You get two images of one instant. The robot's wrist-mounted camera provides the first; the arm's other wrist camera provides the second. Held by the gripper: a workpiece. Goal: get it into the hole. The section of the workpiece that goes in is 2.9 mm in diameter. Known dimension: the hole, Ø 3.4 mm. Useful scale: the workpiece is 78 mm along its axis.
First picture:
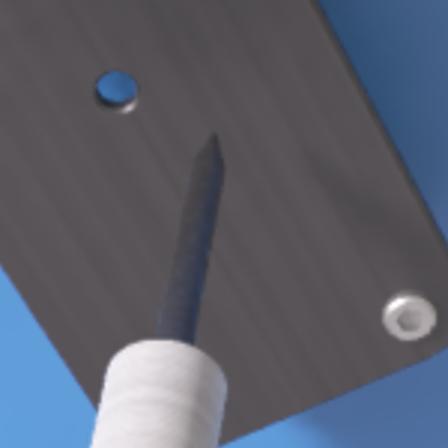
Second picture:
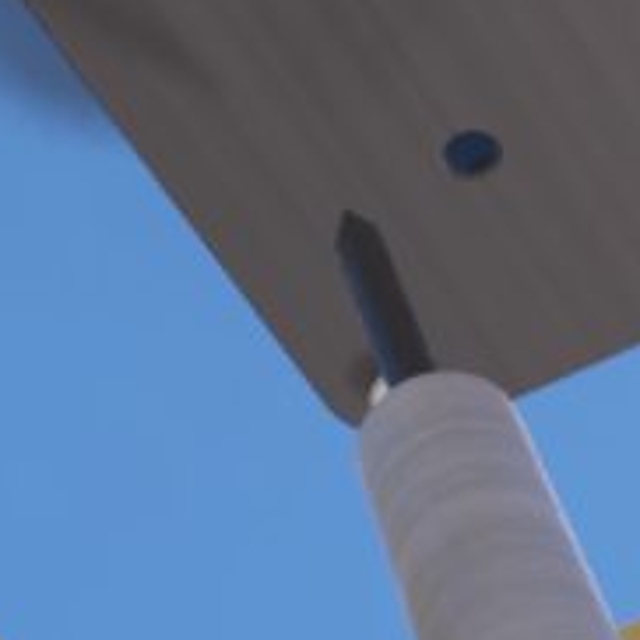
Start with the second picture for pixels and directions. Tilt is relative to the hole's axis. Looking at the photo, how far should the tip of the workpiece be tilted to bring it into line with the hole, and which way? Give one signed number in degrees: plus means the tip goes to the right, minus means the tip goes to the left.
8°
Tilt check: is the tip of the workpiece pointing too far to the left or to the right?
left
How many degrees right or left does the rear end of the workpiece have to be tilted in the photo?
8° left.
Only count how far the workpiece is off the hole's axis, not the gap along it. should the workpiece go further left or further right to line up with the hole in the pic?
further right
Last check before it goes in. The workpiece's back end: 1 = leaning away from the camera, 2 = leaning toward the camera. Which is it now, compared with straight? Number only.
2
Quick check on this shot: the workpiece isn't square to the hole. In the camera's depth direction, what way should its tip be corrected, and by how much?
Toward the camera, 11°
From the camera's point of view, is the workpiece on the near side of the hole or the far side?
The near side.
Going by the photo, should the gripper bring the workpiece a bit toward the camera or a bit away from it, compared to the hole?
A bit away from the camera, 1 mm.
